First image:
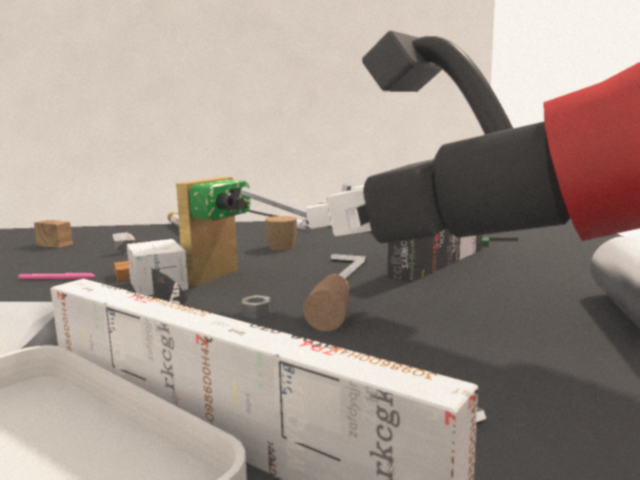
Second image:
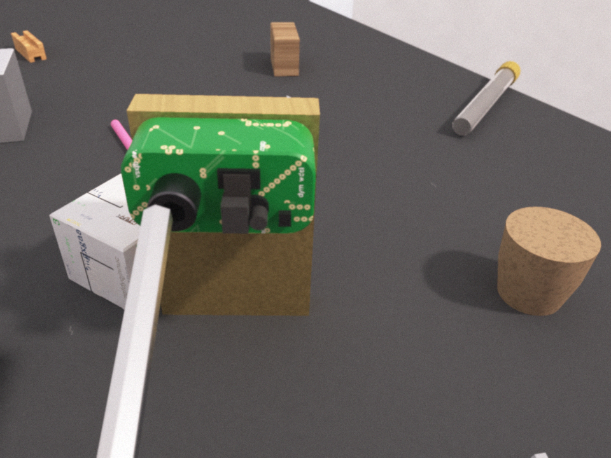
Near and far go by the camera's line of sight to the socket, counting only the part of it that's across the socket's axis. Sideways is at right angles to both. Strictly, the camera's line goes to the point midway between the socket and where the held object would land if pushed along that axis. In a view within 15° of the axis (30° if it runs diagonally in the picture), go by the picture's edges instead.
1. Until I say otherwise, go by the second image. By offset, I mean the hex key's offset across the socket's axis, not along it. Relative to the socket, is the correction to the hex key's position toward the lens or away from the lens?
Away from the lens

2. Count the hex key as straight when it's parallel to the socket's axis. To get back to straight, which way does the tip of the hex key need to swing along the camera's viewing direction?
Away from the camera

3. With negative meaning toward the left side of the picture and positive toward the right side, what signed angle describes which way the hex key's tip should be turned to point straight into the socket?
+6°

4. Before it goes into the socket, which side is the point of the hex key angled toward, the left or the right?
It's angled toward the left.

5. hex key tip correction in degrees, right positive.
6

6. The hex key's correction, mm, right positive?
2.6 mm
